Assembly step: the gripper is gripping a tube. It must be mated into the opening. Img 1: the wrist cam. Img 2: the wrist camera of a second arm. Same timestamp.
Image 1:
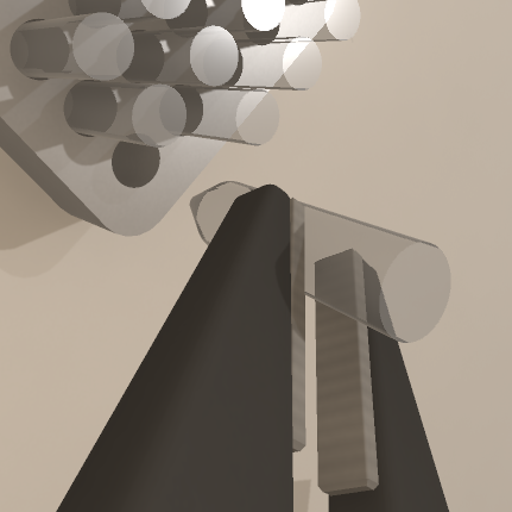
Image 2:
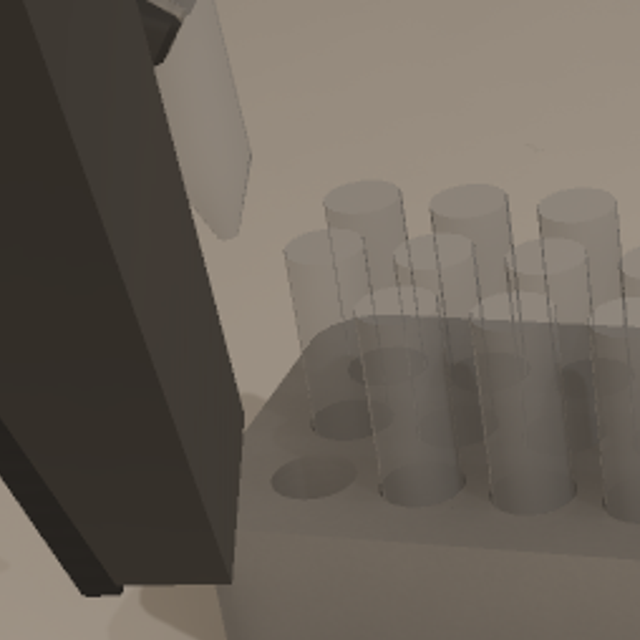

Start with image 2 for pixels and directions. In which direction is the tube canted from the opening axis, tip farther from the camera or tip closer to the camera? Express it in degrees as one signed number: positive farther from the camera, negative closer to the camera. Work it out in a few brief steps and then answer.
Tip at [228, 235]
20 mm back along its center line: [186, 70]
If it were straight, that would be at [197, 73]
The difference has a component of 5.3 px farther from the camera
At about 3.23 px/mm, that's 5.3 / 3.23 = 1.6 mm
Its rear end leans asin(1.6 / 20) = 5° that way, so its tip points closer to the camera
So: -5
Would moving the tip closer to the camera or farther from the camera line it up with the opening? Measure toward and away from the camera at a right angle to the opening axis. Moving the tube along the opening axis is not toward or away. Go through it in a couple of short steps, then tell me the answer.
Image 2: tip at [228, 235], opening at [314, 476]
Image 1: tip at [196, 203], opening at [136, 160]
Let g be the gap along the axis, d the offset away from image 2's camera, and s the offset to the right in image 2
s ≈ -4.9 mm
In image 2 it looks 29.4 mm out along the axis: 0.87 g + 0.5 d = 29.4
In image 1 it looks 10.3 mm out along the axis: 0.5 g - 0.86 d + 0.1 s = 10.3
Solving: g = 30.7 mm, d = 5.3 mm
So: closer
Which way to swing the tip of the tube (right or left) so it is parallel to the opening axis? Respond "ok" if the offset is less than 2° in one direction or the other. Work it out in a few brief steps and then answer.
Tip at [228, 235]
20 mm back along its center line: [186, 70]
If it were straight, that would be at [197, 73]
The difference has a component of 10.6 px left
At about 8.92 px/mm, that's 10.6 / 8.92 = 1.2 mm
Its rear end leans asin(1.2 / 20) = 3° that way, so its tip points right
So: left
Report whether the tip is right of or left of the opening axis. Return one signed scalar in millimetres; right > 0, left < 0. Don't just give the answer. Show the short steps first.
Tip at [228, 235], opening at [314, 476]
Gap along the axis ≈ 30.8 mm
Pushed straight in, it lands at [270, 461]
Its miss has a component of 40.2 px left
Scale that way ≈ 8.11 px/mm
Offset = 40.2 / 8.11 = 5.0 mm
So: -5.0
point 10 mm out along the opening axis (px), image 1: [163, 166]
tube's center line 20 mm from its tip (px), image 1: [272, 234]
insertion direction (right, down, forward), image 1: [-0.62, -0.06, 0.78]
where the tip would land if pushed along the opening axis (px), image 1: [103, 176]
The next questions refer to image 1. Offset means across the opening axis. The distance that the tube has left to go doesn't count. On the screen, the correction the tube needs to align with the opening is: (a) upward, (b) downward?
(a) upward
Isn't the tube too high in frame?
No
